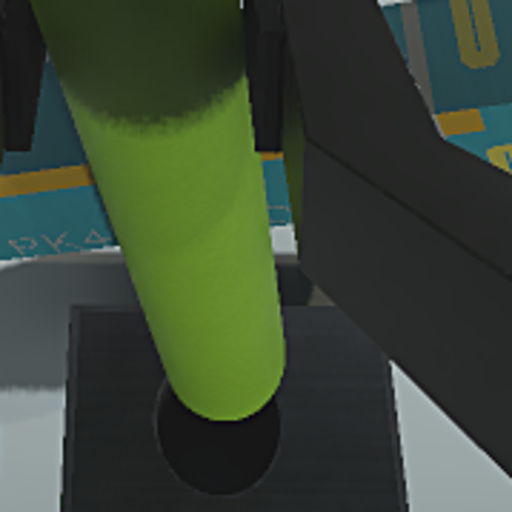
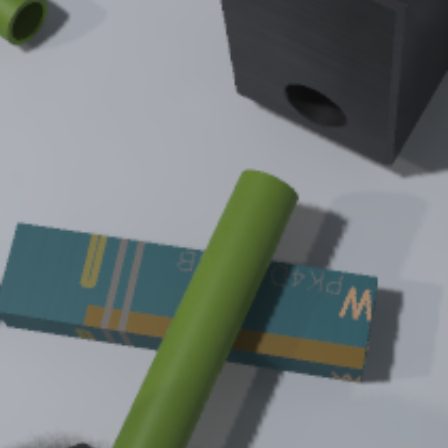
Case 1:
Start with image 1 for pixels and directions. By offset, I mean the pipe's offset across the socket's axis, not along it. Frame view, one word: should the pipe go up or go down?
down

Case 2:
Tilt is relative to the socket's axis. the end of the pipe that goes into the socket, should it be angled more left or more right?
left

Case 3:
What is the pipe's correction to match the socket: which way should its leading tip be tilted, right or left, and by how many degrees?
Left, 7 degrees
